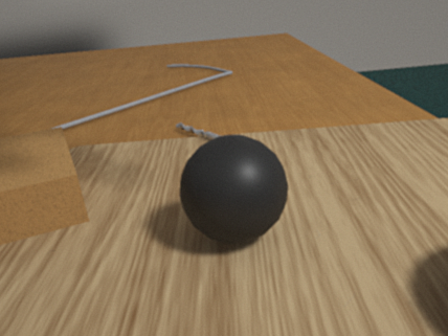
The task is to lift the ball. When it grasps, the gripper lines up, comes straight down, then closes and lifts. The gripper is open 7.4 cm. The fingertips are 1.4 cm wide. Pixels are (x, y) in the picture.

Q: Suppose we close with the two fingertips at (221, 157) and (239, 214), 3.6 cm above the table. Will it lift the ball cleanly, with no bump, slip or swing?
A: Yes
